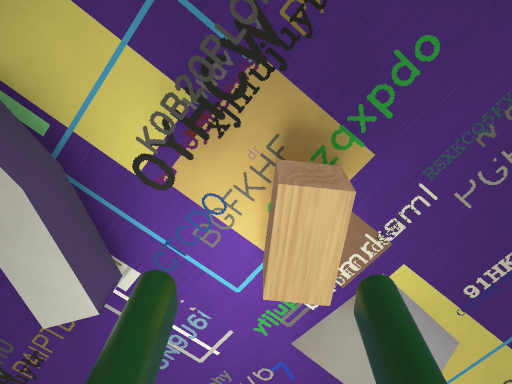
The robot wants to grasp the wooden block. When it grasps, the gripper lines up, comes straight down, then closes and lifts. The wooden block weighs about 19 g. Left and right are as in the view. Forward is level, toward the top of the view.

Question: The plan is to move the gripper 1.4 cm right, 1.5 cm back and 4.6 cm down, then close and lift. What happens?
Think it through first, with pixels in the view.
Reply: Open fingertips: (240, 251) and (360, 254)
Their height above the table: 0.8 cm
Way in: clear.
The fingers overlap it by 1.8 cm from their tips.
Width at the pads: 2.5 cm
Once gripped, the pads press on it head-on.
Weight: about 19 g
Center of mass: (302, 231), 1.3 cm horizontally from the middle of where it's gripped
The pads can hold that.
Answer: It's held firmly, and lifts cleanly.

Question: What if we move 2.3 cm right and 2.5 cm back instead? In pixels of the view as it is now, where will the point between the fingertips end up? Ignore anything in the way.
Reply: (340, 361)

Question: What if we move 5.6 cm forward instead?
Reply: (268, 86)
